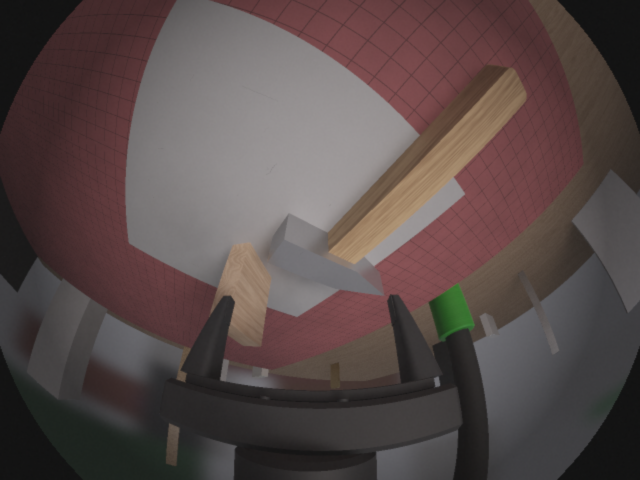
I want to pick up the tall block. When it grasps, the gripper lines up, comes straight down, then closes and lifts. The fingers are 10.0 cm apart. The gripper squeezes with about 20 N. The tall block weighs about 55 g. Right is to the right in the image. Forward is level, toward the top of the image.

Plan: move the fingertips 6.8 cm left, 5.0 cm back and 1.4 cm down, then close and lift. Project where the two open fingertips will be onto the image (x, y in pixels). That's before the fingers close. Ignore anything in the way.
[191, 306] and [290, 313]

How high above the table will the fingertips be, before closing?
5.8 cm

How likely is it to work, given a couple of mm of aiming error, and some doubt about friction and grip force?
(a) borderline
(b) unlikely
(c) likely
c

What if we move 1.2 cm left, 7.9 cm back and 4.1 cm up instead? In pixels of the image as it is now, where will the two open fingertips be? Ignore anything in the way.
[243, 377] and [356, 381]

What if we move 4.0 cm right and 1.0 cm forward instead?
[290, 293] and [447, 284]
